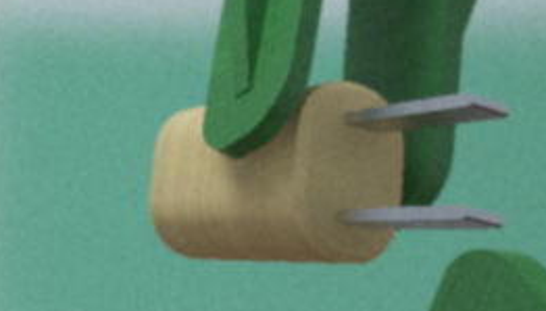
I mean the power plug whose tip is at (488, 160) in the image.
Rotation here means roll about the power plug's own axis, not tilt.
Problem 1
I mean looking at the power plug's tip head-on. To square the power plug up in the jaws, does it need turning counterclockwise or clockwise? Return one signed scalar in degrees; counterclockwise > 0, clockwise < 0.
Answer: -17
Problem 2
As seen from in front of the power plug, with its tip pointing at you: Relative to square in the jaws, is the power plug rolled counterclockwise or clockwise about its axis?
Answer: Counterclockwise
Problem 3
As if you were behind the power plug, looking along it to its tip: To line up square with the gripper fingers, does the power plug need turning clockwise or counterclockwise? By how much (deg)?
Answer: Counterclockwise, 17°
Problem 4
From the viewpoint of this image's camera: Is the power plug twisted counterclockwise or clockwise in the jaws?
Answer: Counterclockwise
